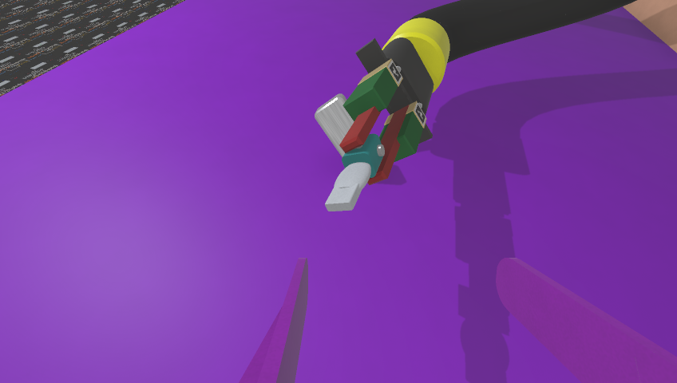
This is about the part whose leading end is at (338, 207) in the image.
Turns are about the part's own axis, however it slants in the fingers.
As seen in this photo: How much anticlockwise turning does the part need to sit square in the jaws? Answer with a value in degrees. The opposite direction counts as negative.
16

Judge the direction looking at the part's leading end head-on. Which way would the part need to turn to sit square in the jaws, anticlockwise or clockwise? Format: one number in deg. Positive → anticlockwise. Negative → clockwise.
16

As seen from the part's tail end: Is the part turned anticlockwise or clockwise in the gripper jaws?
Anticlockwise

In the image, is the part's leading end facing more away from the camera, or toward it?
Toward
